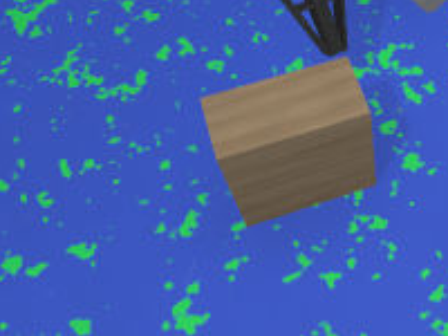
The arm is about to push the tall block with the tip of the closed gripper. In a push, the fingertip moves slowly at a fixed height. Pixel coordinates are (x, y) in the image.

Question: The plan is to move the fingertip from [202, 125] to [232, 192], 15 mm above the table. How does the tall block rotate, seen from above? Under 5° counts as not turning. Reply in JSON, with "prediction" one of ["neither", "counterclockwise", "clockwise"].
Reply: {"prediction": "counterclockwise"}

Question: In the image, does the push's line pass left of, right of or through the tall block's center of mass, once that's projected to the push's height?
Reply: Left of it

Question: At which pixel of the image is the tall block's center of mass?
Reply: [295, 145]

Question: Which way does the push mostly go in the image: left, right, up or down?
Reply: down
